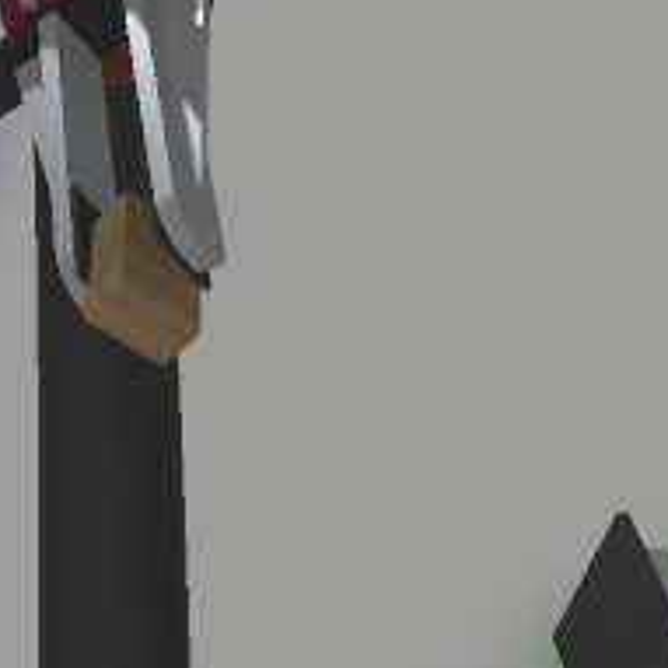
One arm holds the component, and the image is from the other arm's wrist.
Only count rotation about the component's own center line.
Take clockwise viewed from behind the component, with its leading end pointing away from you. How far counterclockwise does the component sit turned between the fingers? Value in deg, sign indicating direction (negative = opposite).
-18
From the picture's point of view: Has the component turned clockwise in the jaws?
no
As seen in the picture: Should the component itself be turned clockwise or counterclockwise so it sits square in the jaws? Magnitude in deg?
clockwise, 18°
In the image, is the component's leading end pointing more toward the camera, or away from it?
toward
